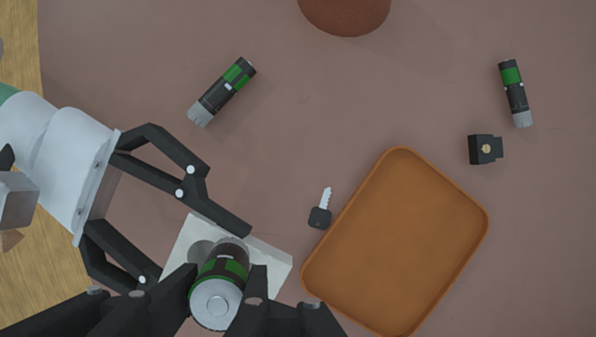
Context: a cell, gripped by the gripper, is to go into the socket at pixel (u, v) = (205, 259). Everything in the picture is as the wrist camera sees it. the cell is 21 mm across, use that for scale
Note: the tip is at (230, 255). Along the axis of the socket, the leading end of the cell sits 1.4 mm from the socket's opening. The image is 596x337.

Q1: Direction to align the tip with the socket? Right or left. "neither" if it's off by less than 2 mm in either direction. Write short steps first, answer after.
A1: Tip at (230, 255), socket at (205, 259)
Gap along the axis ≈ 1.4 mm
Pushed straight in, it lands at (230, 255)
Its miss has a component of 24.9 px right
Scale that way ≈ 1.78 px/mm
Offset = 24.9 / 1.78 = 14.0 mm
=> left
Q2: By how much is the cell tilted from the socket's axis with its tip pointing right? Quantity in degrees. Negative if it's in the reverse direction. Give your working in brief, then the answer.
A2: Tip at (230, 255)
50 mm back along its center line: (222, 286)
If it were straight, that would be at (206, 289)
The difference has a component of 15.6 px right
At about 2.48 px/mm, that's 15.6 / 2.48 = 6.3 mm
Its tail end leans asin(6.3 / 50) = 7° that way, so its tip points left
=> -7
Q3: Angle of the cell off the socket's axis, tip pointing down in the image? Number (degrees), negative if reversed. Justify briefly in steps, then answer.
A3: Tip at (230, 255)
50 mm back along its center line: (222, 286)
If it were straight, that would be at (206, 289)
The difference has a component of 4.0 px up in the image
At about 2.35 px/mm, that's 4.0 / 2.35 = 1.7 mm
Its tail end leans asin(1.7 / 50) = 2° that way, so its tip points down in the image
=> 2
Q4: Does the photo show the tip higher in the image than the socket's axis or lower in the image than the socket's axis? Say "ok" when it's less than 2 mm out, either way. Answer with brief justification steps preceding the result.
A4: Tip at (230, 255), socket at (205, 259)
Gap along the axis ≈ 1.4 mm
Pushed straight in, it lands at (230, 255)
Its miss has a component of 5.2 px up in the image
Scale that way ≈ 1.75 px/mm
Offset = 5.2 / 1.75 = 3.0 mm
=> higher
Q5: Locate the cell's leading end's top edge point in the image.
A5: (229, 236)
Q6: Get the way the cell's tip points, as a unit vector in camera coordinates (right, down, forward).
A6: [-0.14, 0.02, 0.99]
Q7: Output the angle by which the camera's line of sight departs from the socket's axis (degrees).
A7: 22°
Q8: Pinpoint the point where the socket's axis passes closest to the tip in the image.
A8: (205, 260)
